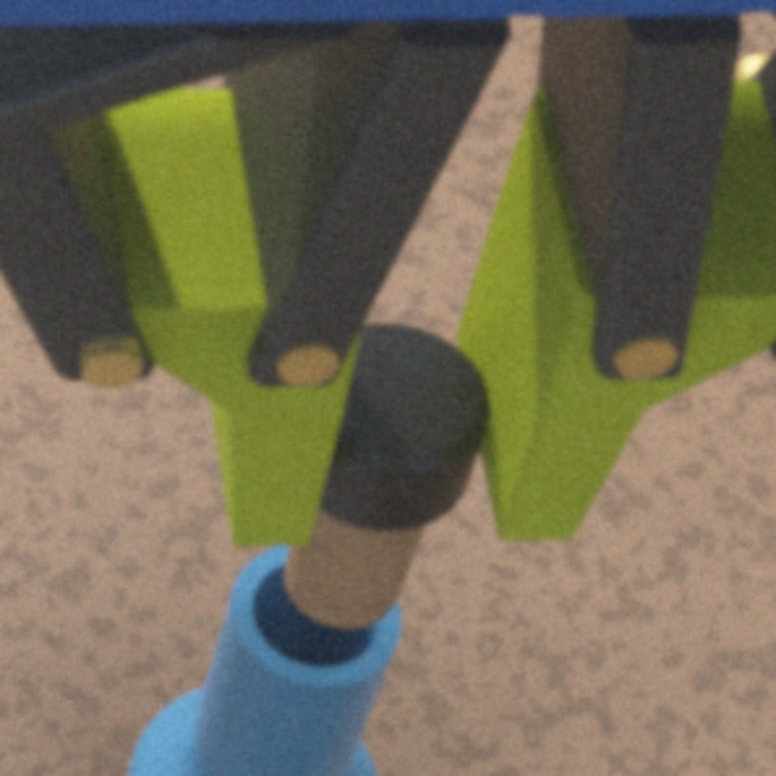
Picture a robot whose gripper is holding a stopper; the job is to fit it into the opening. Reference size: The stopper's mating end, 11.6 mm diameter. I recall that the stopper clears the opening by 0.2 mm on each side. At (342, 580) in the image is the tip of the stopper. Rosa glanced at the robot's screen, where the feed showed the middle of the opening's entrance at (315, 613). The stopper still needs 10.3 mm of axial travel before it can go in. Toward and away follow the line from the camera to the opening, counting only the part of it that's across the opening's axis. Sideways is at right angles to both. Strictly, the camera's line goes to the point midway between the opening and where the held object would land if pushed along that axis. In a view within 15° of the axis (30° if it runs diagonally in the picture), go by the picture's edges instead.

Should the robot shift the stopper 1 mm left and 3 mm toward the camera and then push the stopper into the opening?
Not yet. That move goes the wrong way. Move the stopper 1 mm left and 3 mm away from the camera. Then guide it straight in.
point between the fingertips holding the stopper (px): (383, 436)
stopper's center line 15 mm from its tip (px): (370, 480)
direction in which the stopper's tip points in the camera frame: [-0.02, 0.57, 0.82]
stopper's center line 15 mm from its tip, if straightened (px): (374, 485)
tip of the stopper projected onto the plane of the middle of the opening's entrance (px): (321, 640)
